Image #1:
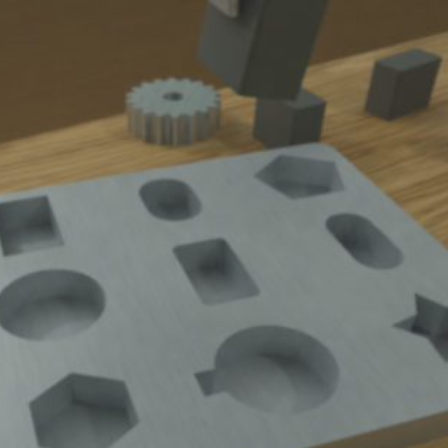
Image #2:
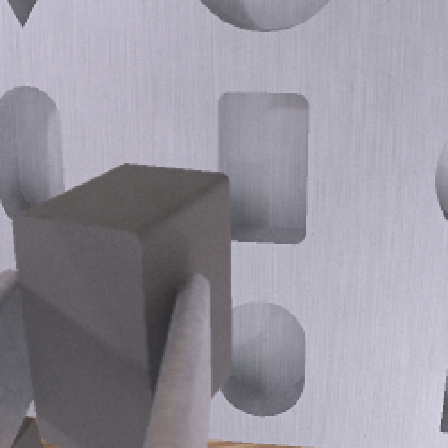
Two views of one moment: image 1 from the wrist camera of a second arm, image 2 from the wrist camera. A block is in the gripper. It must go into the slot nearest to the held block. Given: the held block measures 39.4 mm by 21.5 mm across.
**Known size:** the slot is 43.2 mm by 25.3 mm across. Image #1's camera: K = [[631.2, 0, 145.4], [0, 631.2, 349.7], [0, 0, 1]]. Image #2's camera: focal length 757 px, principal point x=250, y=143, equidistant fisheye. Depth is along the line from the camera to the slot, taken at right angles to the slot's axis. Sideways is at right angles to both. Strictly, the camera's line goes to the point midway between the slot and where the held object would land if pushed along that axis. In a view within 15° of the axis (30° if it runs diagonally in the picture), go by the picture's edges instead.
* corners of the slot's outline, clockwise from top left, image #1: x=170, y=247, x=223, y=236, x=263, y=294, x=204, y=307
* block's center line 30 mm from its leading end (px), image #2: x=88, y=345
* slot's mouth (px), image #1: x=214, y=269
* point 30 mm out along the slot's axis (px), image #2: x=246, y=199
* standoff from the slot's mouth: 79.3 mm
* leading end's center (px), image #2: x=176, y=273
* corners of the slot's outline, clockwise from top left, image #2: x=217, y=91, x=309, y=93, x=306, y=244, x=218, y=240
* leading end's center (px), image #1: x=244, y=77
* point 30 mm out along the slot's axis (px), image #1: x=219, y=207
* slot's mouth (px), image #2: x=262, y=169

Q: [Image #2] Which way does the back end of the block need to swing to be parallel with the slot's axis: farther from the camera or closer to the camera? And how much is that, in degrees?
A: closer, 7°

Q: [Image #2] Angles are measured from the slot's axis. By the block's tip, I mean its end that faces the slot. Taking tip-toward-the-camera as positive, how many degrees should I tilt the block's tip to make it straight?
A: -7 degrees
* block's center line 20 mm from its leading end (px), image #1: x=261, y=12
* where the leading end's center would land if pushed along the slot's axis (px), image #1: x=227, y=267
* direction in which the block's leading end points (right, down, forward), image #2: [0.35, -0.21, 0.91]
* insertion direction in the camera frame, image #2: [0.14, -0.21, 0.97]
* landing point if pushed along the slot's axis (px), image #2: x=242, y=167

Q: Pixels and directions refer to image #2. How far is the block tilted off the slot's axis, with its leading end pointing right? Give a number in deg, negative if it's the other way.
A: 10

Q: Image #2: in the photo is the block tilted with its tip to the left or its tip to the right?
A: right

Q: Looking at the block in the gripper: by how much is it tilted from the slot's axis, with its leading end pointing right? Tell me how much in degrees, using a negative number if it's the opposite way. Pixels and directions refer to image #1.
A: -11

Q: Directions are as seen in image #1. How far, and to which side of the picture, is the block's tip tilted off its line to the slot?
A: 11° to the left
